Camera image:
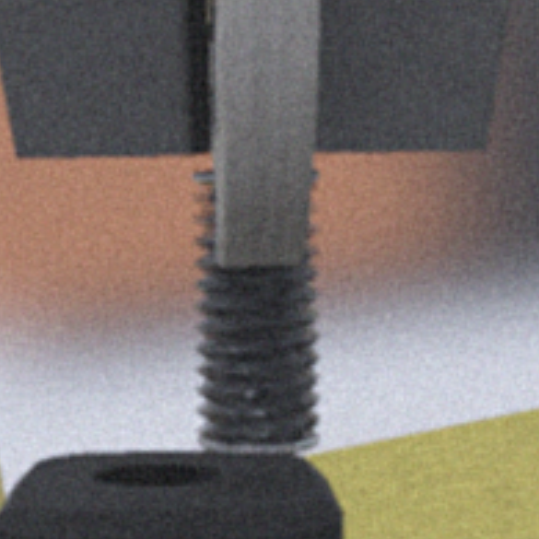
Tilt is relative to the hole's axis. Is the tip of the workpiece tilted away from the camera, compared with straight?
Yes

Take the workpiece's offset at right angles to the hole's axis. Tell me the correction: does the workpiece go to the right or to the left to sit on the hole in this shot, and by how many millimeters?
To the left, 6.6 millimeters

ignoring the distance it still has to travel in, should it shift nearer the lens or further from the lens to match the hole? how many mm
further from the lens, 3.0 mm

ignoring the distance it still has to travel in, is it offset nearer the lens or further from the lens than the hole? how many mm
nearer the lens, 3.0 mm

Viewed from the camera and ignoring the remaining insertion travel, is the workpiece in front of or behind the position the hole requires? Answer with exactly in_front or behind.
in_front
